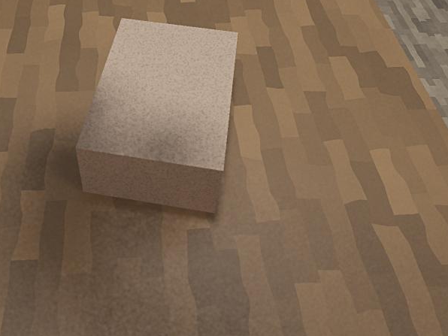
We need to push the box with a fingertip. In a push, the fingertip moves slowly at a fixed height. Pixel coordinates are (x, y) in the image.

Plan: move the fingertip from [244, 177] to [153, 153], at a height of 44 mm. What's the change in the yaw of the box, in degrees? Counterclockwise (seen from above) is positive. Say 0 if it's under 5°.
-27
